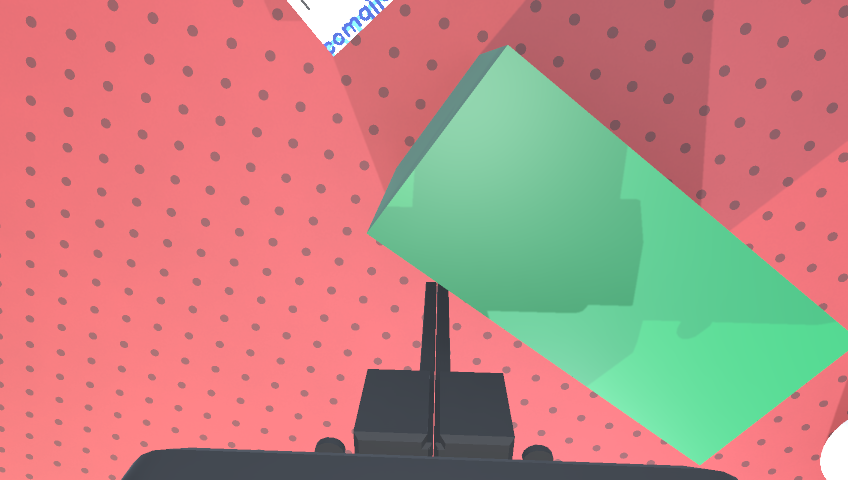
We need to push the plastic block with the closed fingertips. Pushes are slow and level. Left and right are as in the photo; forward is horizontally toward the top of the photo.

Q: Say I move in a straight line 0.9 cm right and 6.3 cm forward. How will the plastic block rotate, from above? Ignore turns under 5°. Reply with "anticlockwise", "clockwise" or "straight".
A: clockwise

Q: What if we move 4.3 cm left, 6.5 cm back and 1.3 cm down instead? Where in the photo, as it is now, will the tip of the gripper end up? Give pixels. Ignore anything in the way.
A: (324, 442)
